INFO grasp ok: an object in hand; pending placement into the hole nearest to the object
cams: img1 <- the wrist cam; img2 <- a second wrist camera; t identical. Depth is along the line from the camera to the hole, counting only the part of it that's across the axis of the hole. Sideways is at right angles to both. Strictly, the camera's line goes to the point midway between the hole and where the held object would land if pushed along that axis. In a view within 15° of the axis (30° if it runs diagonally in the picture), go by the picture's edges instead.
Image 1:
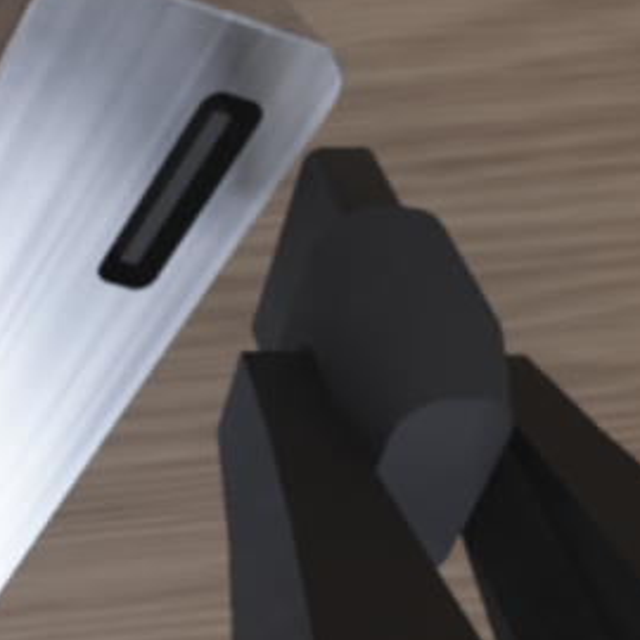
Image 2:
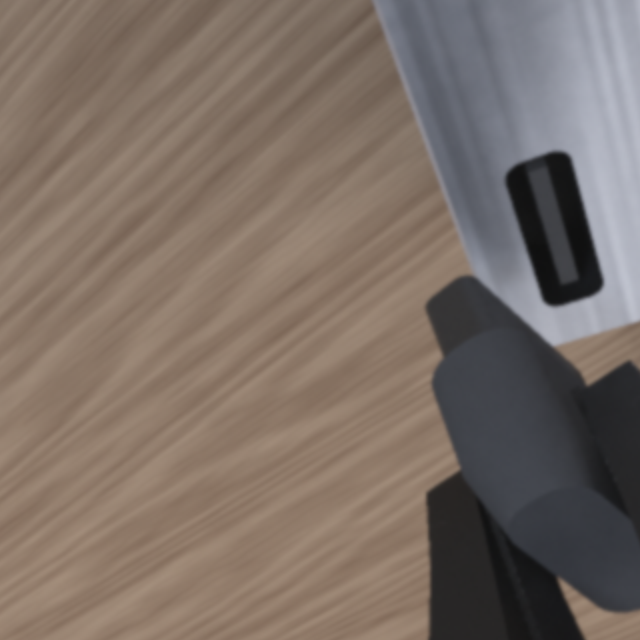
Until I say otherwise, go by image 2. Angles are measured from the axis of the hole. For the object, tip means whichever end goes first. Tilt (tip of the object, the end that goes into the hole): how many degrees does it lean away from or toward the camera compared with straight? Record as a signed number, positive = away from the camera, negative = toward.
5°
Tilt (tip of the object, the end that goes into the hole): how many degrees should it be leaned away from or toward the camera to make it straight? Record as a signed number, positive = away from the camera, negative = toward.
-5°
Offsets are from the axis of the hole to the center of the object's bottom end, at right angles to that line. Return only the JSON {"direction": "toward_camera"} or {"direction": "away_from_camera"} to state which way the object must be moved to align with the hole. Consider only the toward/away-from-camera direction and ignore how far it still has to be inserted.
{"direction": "toward_camera"}
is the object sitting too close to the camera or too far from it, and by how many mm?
too far from the camera, 3 mm
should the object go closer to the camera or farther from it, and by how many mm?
closer to the camera, 3 mm
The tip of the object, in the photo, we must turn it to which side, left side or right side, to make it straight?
right
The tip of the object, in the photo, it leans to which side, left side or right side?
left
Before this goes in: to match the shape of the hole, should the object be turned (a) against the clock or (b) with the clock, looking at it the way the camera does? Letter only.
b
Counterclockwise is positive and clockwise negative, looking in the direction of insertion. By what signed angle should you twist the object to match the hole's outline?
-21°
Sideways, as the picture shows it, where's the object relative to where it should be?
Too far left
